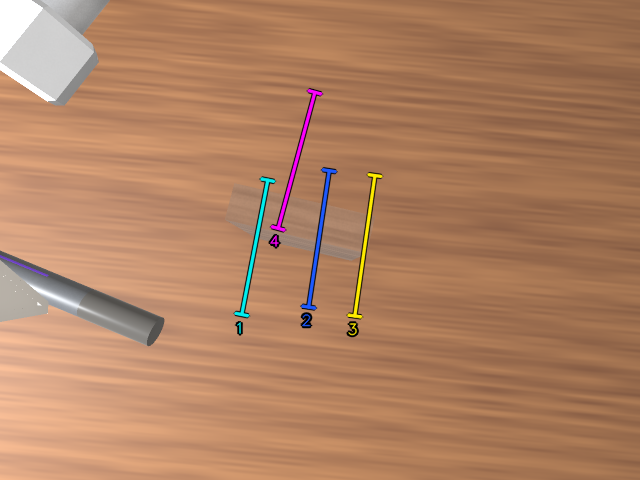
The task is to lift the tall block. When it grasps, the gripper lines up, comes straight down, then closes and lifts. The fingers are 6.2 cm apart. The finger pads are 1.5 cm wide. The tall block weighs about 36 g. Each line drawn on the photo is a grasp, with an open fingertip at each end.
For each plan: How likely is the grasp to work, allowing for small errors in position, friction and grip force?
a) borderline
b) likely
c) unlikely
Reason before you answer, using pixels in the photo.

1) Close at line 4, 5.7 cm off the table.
Open fingertips: [278, 228] and [314, 92]
Way in: a finger hits the tall block at [290, 235].
Answer: c
